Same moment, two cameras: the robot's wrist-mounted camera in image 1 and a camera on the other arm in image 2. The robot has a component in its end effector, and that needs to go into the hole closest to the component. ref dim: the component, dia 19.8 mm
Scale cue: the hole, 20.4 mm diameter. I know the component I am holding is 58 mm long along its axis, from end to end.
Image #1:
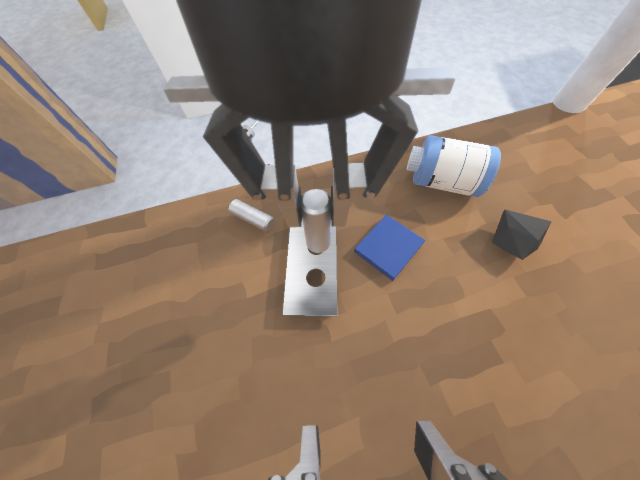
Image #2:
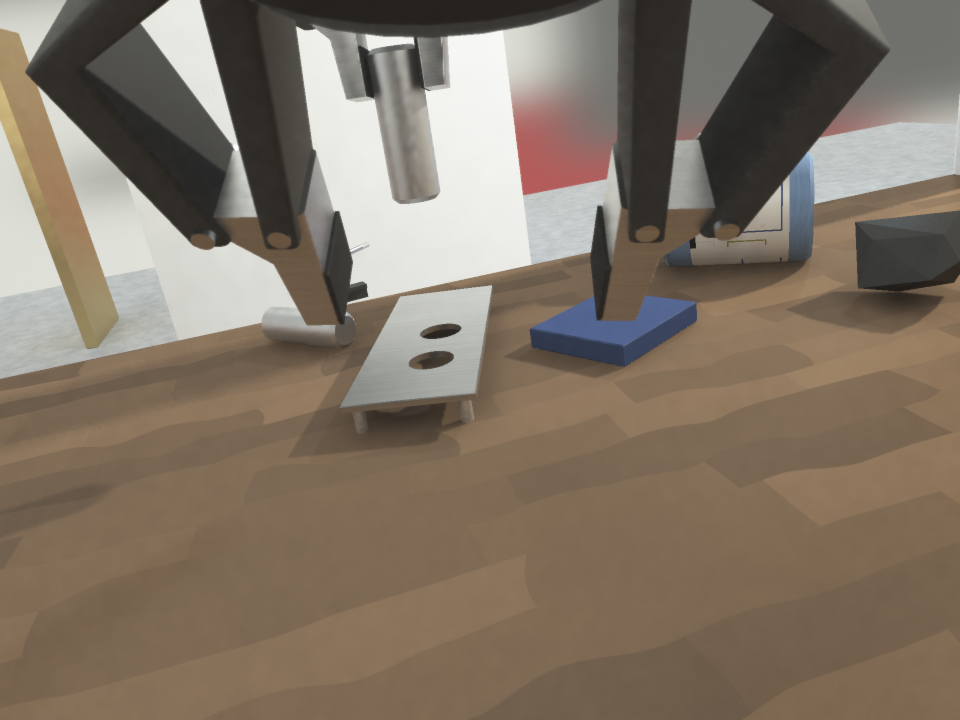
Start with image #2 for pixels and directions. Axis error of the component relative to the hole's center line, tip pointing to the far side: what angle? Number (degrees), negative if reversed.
0

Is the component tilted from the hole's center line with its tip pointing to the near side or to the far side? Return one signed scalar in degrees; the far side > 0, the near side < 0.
0

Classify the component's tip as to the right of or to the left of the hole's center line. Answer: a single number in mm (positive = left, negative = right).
-6.3

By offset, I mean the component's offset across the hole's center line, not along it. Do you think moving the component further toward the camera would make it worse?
No
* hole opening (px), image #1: (315, 277)
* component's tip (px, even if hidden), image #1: (318, 243)
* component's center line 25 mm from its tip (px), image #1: (317, 227)
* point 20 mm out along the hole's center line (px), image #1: (314, 270)
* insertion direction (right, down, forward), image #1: [0.03, 0.47, 0.88]
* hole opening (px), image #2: (431, 359)
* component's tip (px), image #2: (417, 199)
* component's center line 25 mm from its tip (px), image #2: (406, 136)
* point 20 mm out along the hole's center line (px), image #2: (423, 316)
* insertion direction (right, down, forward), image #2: [0.14, 0.92, 0.37]
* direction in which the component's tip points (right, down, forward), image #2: [0.13, 0.92, 0.37]
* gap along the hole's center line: 68.0 mm
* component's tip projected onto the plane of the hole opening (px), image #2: (444, 353)
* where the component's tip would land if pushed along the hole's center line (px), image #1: (320, 272)
